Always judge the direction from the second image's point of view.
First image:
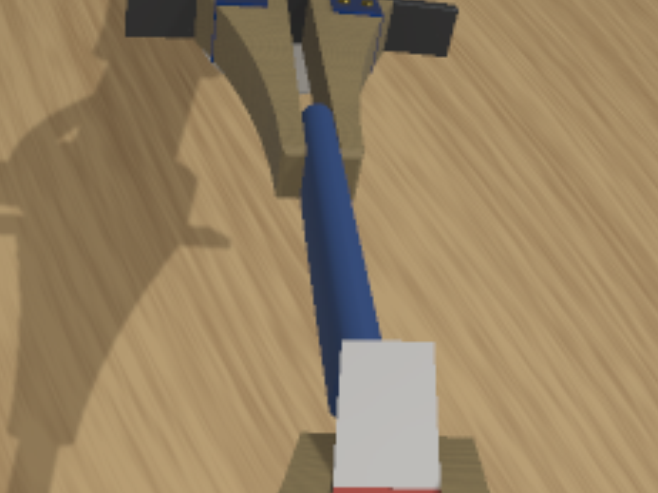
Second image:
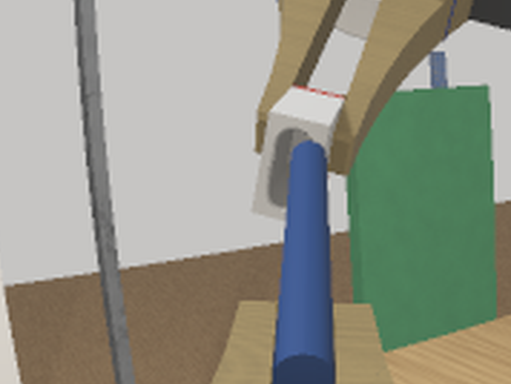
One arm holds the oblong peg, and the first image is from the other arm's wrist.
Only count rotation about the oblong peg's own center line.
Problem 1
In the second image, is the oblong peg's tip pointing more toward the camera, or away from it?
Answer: away

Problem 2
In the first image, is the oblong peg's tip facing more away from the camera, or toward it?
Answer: toward
